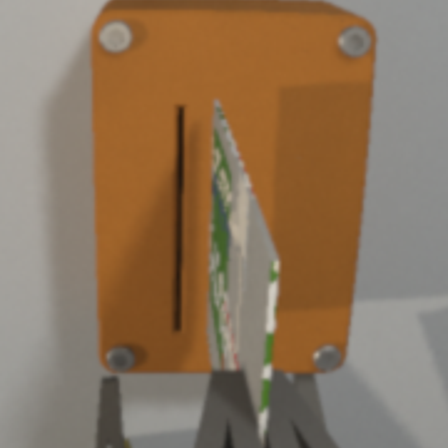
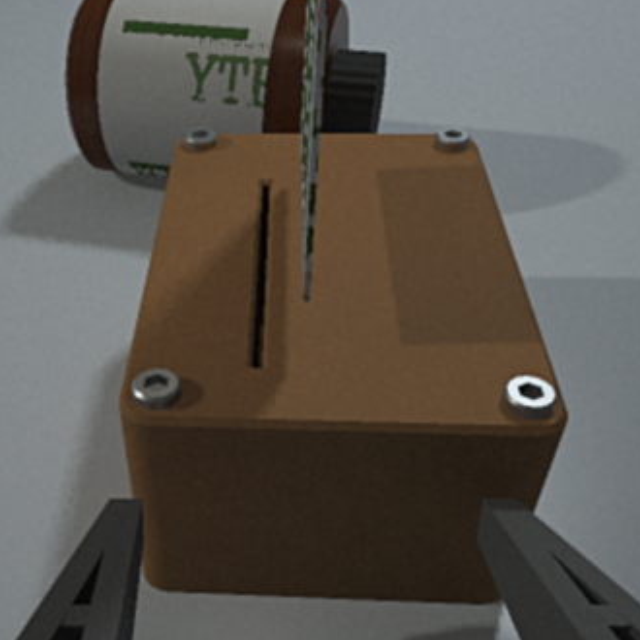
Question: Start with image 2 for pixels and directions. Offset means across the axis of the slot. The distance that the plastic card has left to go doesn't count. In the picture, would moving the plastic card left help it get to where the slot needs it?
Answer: Yes

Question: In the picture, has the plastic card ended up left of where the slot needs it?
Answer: No

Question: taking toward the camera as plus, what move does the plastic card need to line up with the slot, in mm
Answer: +4.0 mm

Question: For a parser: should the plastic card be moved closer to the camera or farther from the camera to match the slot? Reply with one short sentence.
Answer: It should be moved closer to the camera.

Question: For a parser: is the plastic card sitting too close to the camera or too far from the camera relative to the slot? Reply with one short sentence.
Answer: It is too far from the camera.
